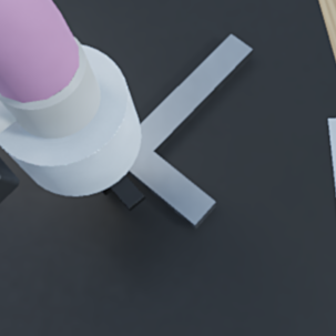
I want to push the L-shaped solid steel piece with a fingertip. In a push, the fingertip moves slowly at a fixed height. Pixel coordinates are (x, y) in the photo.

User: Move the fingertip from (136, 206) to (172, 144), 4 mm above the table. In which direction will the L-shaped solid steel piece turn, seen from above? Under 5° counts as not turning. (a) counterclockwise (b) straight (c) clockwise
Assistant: b
